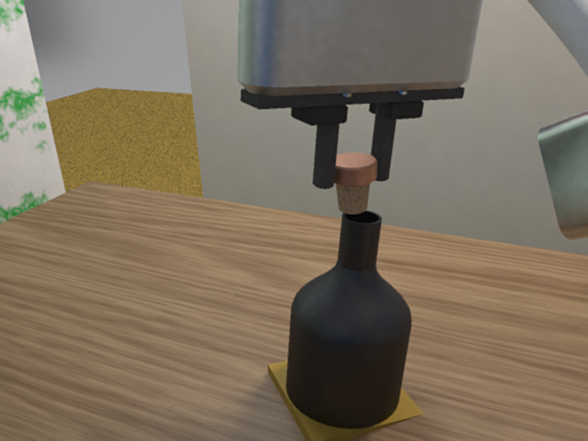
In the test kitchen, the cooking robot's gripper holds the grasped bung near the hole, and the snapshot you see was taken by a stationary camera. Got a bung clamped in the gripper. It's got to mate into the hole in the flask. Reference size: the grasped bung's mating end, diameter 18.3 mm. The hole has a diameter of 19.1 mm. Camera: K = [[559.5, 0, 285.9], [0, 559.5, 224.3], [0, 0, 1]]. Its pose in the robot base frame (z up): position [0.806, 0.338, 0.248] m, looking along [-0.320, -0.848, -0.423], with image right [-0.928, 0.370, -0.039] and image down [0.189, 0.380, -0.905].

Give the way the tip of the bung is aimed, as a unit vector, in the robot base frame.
[-0.02, -0.02, -1.00]

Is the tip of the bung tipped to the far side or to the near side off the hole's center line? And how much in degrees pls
5° to the far side

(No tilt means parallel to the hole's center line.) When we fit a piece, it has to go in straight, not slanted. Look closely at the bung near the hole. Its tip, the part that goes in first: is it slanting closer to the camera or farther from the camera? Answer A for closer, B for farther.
B

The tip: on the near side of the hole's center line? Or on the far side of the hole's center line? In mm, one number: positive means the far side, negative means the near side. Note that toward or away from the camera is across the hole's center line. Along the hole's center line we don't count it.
1.2

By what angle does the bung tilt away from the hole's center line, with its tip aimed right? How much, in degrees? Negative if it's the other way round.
6

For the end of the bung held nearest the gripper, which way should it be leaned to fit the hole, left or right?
right

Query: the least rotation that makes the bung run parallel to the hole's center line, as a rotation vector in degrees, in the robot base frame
[1, -7, 0]

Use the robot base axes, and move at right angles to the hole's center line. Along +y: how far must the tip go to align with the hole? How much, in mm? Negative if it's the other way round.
3.8

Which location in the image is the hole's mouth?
[361, 216]

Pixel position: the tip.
[352, 207]

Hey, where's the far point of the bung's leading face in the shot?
[353, 202]

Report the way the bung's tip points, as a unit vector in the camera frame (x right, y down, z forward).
[0.05, 0.89, 0.45]

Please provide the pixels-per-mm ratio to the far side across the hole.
0.7

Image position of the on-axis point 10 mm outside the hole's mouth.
[363, 199]

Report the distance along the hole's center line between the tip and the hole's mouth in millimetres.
4.1 mm

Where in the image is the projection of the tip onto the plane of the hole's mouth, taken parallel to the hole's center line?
[352, 214]
